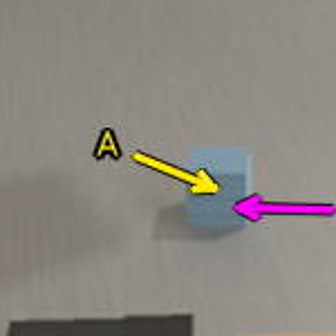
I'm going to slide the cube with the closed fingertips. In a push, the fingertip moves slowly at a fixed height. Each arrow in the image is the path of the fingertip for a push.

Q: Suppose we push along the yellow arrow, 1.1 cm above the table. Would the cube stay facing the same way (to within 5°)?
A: No
